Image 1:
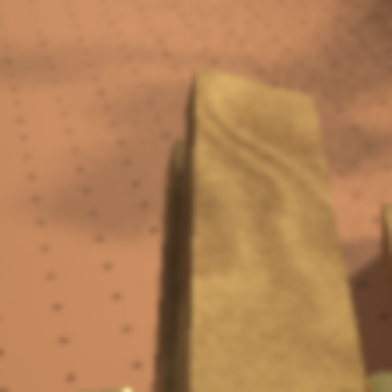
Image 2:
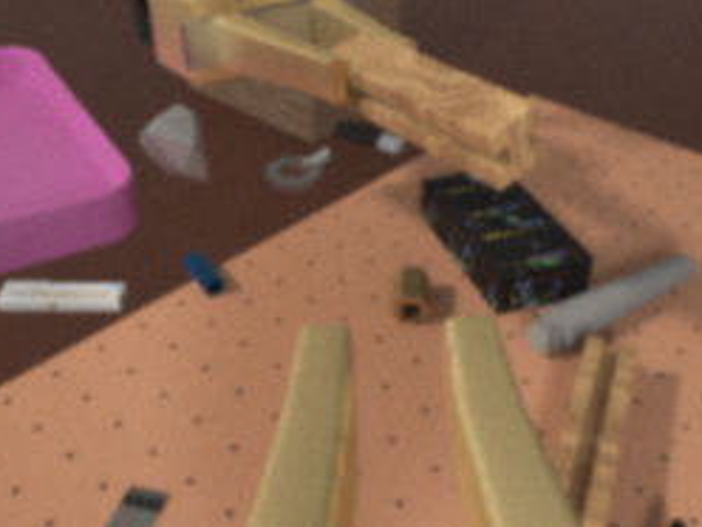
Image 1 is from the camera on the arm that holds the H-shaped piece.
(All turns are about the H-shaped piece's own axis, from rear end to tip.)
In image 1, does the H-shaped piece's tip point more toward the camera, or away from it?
Away
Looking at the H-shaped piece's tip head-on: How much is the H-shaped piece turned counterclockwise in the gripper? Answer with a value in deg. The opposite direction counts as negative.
19
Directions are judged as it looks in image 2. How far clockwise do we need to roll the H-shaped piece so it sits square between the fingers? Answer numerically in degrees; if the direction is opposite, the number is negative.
19
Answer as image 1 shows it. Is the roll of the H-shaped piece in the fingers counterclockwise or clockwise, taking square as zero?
Clockwise
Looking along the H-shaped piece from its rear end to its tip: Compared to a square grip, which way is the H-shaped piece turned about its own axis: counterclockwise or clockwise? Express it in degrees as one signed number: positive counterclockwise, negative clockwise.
-19
